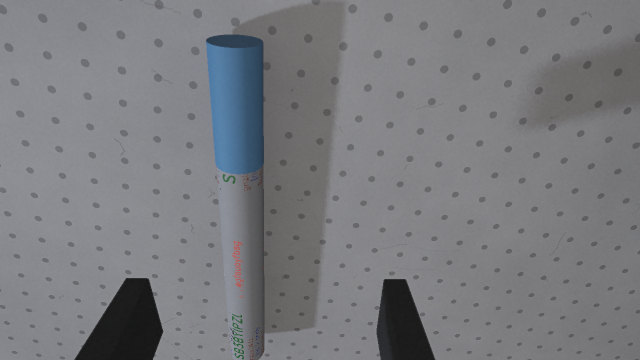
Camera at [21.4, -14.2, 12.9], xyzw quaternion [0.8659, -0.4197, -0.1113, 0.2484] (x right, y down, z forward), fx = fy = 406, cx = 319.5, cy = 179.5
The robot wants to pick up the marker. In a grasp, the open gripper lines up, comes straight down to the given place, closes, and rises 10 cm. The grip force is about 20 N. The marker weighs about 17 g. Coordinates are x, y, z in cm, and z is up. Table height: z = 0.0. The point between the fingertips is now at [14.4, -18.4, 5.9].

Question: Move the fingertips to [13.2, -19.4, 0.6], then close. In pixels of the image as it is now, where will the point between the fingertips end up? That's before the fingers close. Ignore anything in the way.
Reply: [286, 226]

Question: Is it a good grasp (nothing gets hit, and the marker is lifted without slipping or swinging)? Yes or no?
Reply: Yes

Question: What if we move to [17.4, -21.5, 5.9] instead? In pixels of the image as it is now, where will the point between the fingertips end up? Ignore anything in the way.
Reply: [441, 293]

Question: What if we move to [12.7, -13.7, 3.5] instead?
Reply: [104, 201]

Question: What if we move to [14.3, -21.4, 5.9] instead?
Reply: [358, 354]
